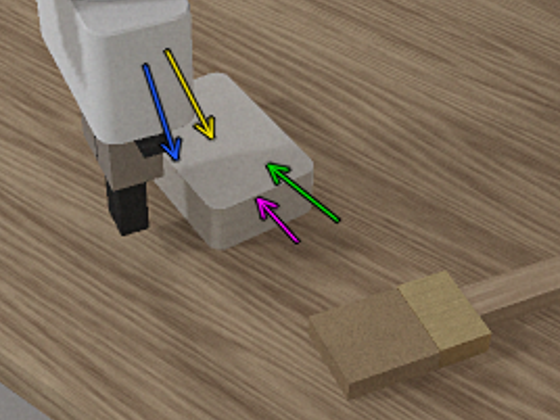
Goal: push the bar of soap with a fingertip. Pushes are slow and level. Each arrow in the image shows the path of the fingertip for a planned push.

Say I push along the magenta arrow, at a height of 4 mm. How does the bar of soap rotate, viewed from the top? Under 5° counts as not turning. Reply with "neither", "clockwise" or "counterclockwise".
neither
